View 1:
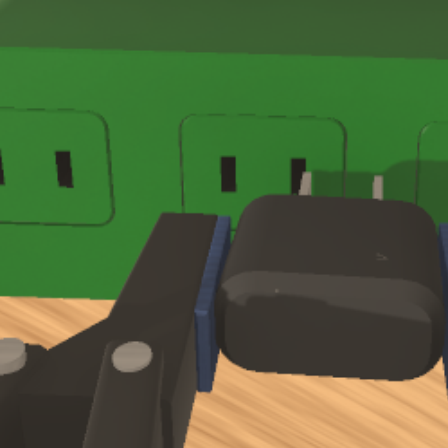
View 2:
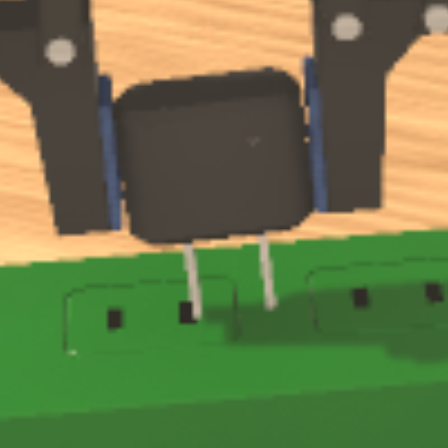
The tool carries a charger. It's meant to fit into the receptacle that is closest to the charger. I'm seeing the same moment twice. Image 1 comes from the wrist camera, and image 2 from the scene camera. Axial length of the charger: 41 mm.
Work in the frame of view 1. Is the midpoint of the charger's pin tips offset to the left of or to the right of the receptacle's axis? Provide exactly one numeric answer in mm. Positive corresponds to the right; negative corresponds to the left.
15

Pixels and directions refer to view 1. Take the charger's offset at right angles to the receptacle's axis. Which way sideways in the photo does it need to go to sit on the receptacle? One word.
left
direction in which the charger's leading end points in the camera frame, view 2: [0.12, 0.92, 0.36]

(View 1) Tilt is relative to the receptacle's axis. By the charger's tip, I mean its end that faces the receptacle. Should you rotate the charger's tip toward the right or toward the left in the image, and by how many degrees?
Toward the left, 3°

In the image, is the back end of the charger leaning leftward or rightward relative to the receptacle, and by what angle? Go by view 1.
Leftward, 3°
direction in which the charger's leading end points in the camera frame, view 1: [0.07, -0.32, 0.94]
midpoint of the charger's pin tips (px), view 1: (342, 188)
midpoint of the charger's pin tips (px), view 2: (234, 305)
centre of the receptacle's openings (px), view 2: (151, 315)
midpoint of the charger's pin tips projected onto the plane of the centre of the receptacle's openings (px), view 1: (342, 184)
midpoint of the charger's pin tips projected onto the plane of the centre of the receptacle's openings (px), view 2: (234, 312)
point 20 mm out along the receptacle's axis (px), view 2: (141, 214)
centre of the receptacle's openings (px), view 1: (263, 175)
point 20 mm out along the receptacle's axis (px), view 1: (251, 238)
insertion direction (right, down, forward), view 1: [0.03, -0.36, 0.93]
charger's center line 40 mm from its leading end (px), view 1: (328, 329)

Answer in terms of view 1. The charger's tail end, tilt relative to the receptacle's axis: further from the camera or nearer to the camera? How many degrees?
nearer, 2°
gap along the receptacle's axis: 1 mm

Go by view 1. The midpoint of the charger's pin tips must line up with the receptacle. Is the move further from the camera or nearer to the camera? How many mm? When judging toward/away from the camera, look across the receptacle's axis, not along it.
0 mm

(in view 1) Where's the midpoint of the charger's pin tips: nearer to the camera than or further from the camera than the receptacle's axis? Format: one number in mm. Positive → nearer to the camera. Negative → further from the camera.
0
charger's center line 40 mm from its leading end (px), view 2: (206, 96)

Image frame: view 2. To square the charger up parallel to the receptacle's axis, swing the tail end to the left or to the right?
right

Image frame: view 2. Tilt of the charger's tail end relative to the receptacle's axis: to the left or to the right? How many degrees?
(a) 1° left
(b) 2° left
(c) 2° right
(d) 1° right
b

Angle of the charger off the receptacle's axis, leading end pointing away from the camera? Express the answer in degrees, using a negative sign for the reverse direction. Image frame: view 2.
-2

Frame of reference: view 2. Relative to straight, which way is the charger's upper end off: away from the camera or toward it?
Its upper end is off away from the camera.
